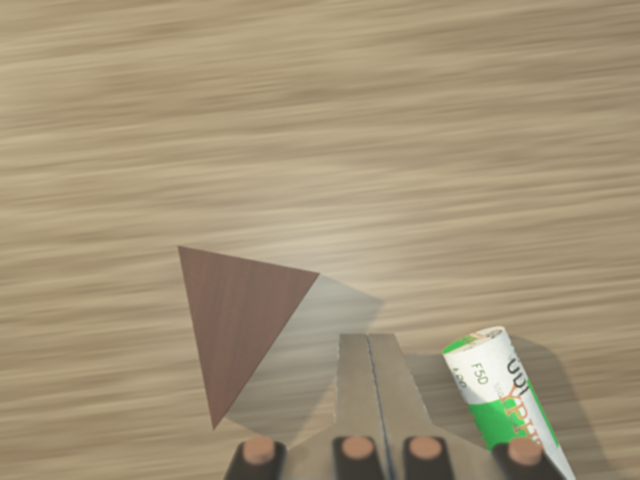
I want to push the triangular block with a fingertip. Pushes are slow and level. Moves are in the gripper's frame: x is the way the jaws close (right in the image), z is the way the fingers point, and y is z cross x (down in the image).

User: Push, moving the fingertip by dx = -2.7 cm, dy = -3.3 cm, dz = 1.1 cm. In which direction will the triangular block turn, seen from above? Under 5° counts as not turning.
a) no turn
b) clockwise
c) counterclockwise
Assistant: c
